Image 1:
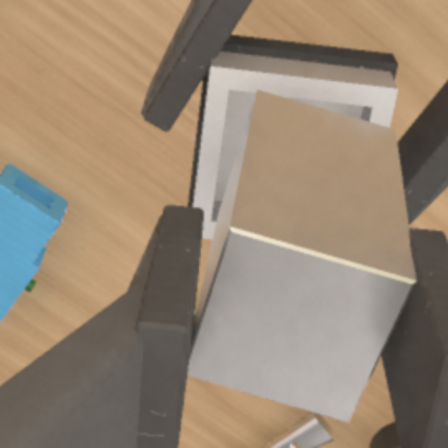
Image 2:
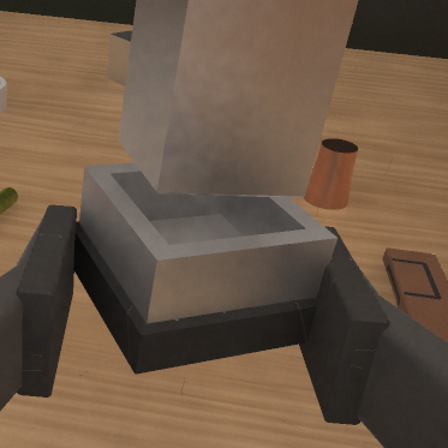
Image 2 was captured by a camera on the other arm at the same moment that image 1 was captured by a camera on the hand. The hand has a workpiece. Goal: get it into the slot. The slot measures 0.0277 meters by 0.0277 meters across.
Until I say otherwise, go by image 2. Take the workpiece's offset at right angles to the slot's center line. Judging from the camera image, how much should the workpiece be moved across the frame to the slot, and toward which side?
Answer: 0.9 mm toward the right
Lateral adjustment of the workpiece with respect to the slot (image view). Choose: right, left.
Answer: Right
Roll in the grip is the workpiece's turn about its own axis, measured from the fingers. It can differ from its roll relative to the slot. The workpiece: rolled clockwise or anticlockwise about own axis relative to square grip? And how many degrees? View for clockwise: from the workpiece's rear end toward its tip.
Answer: clockwise, 10°
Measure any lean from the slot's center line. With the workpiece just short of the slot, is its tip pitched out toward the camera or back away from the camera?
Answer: Out toward the camera
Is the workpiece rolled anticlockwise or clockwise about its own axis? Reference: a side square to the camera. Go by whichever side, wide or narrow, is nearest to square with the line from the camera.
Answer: anticlockwise
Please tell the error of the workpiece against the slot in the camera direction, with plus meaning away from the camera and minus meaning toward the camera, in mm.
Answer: -2.9 mm
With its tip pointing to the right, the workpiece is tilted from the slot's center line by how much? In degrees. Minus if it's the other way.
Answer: 0
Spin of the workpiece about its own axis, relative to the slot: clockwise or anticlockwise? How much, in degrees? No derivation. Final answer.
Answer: clockwise, 9°
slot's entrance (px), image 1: [288, 166]
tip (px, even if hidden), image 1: [303, 171]
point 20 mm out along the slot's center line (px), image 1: [291, 204]
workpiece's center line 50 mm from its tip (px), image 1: [293, 312]
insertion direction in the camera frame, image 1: [0.10, -0.47, 0.88]
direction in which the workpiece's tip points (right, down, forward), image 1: [0.16, -0.54, 0.83]
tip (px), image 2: [204, 169]
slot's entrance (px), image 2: [203, 199]
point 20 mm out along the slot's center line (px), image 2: [224, 97]
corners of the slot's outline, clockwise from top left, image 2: [109, 173], [231, 164], [306, 228], [169, 244]
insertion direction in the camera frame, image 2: [-0.09, 0.83, 0.55]
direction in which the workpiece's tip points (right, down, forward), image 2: [-0.12, 0.88, 0.47]
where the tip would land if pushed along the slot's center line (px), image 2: [197, 205]
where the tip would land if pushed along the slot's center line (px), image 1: [301, 158]
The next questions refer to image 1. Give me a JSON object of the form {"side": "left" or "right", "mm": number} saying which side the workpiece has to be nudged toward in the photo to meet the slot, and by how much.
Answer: {"side": "left", "mm": 2.7}
